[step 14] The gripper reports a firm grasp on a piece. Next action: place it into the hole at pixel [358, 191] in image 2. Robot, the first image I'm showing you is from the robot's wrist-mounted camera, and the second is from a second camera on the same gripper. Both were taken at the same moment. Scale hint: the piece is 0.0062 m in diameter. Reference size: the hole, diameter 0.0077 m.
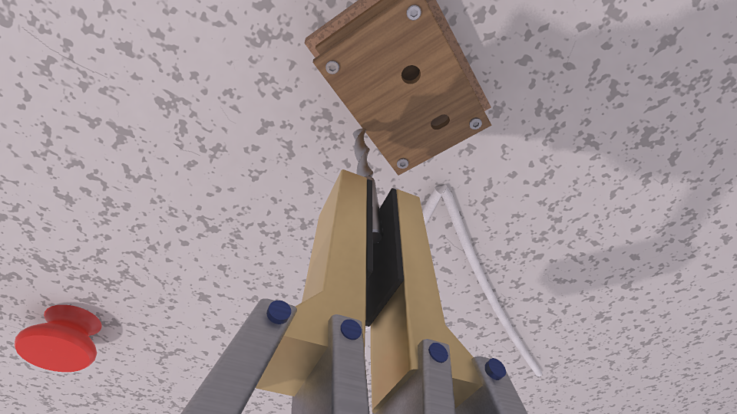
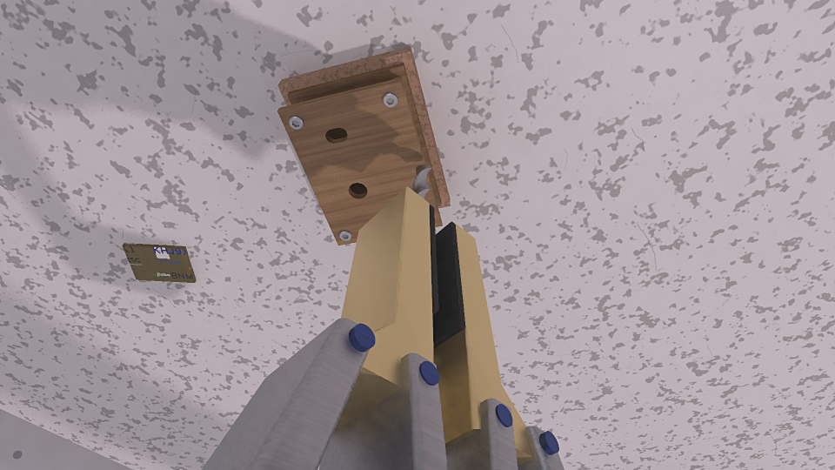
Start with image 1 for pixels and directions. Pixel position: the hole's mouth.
[411, 74]
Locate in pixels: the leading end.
[359, 131]
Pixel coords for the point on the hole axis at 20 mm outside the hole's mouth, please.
[416, 96]
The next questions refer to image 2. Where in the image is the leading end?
[423, 168]
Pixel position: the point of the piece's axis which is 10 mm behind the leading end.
[422, 181]
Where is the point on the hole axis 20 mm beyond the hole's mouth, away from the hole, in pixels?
[351, 220]
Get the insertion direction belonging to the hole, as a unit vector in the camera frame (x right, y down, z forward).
[0.02, -0.61, 0.79]
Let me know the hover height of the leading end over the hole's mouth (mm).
5.6 mm
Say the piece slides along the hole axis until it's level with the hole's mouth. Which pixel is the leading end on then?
[423, 160]
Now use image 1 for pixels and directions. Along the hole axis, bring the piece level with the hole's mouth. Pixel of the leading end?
[359, 125]
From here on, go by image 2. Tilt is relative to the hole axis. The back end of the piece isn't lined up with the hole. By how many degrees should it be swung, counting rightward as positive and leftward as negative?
+3°
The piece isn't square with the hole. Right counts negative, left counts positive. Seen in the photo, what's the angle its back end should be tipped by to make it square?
-3°
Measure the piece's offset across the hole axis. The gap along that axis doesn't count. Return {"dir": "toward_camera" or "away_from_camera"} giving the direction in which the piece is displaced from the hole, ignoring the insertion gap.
{"dir": "toward_camera"}
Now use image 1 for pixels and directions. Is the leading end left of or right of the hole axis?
left
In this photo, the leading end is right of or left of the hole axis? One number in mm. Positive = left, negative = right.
23.6
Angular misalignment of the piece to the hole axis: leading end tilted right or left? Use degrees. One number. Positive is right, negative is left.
-3
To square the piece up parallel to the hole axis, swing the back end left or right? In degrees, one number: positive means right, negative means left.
-3
